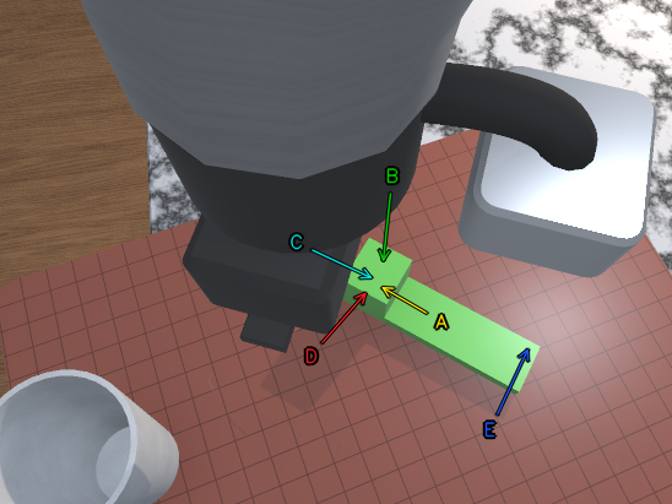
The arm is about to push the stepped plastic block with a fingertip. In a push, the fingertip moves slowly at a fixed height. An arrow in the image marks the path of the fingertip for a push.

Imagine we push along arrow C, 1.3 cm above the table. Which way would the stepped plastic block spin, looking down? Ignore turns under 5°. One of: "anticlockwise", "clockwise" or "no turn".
no turn
